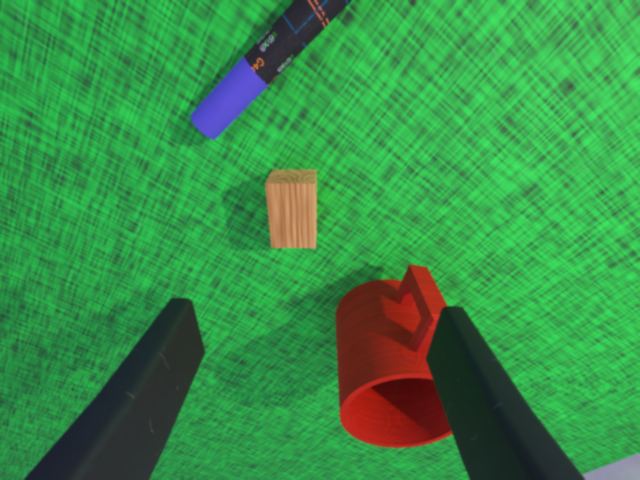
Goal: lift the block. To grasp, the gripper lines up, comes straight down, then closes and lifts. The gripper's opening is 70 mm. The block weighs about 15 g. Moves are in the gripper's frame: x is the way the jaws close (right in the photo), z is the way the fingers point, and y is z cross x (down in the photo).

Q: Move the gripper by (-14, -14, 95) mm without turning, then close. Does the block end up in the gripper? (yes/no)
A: yes

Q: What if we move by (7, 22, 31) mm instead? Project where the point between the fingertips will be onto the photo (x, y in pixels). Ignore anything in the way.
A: (333, 312)

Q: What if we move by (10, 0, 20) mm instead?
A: (345, 290)
